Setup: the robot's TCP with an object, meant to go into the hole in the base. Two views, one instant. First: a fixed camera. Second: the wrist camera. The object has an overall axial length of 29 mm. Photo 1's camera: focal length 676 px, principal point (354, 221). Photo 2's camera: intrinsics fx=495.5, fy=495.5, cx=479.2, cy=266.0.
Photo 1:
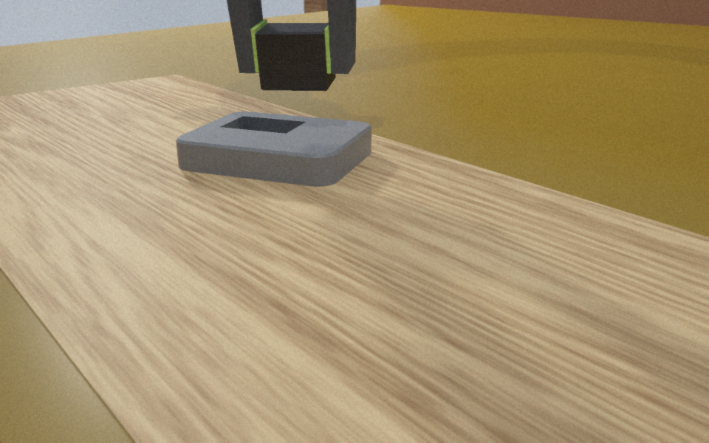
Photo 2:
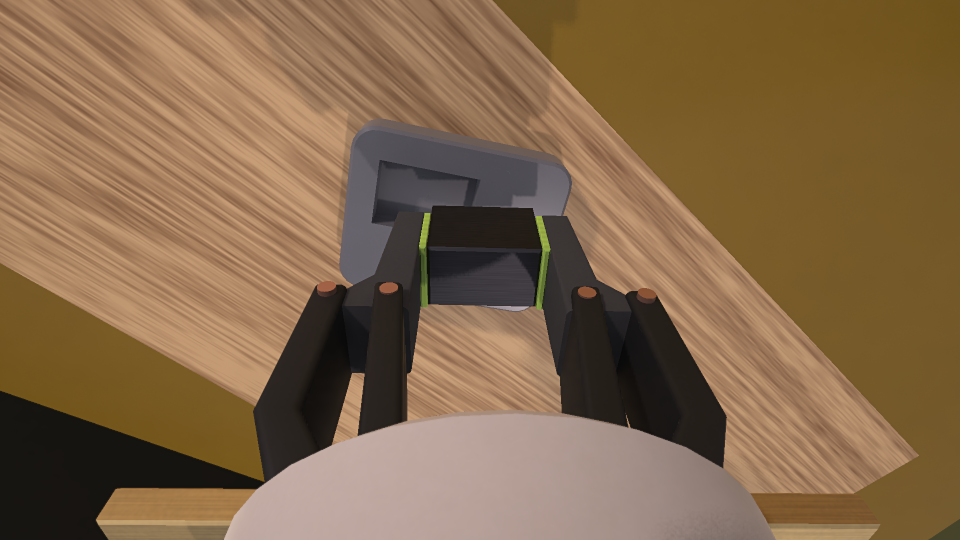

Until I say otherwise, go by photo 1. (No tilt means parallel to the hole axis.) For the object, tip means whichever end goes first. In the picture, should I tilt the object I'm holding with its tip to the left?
Yes
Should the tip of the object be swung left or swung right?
It should be swung left.
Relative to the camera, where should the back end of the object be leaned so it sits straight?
Away from the camera
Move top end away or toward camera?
away
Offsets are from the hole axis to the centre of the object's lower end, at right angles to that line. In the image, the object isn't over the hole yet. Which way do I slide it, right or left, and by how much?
Left, 19.6 mm
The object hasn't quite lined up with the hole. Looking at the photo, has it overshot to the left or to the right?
It has overshot to the right.
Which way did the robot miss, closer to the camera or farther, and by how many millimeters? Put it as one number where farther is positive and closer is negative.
-9.0 mm
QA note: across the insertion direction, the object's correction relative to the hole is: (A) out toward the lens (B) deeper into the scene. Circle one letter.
B
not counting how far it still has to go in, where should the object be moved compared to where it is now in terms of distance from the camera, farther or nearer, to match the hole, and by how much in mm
farther, 9.0 mm
